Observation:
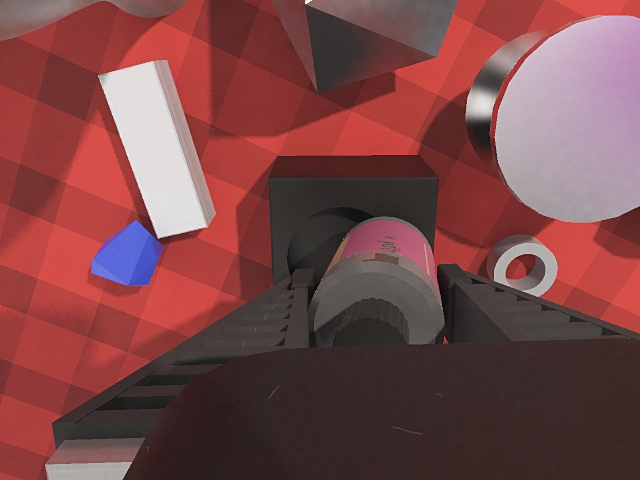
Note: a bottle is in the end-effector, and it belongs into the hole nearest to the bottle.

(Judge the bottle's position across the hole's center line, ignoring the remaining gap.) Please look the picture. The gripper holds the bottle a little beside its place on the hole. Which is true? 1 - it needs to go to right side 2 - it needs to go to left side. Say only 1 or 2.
2

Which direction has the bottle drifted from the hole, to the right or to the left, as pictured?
It has drifted to the right.

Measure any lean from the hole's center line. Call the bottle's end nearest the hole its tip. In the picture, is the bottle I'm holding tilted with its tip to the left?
No

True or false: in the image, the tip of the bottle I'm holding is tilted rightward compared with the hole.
True

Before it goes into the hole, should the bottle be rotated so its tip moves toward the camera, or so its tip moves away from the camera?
It should be rotated so its tip moves toward the camera.

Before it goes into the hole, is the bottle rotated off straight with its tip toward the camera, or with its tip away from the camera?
It's rotated with its tip away from the camera.

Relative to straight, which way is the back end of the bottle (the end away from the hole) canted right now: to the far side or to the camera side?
Camera side
